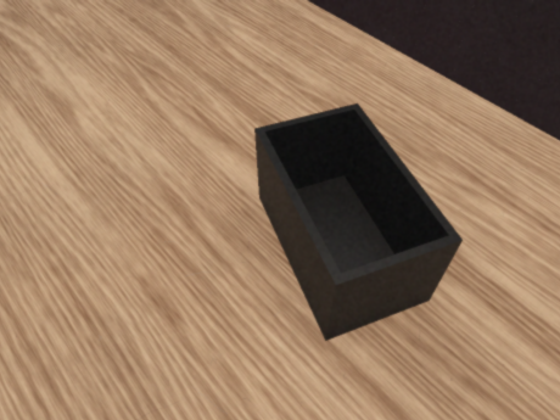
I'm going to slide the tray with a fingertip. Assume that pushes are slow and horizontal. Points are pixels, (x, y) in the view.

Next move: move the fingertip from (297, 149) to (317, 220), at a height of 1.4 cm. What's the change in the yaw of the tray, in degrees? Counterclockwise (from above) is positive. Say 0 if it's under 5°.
13

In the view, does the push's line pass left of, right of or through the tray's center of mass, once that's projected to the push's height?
Left of it
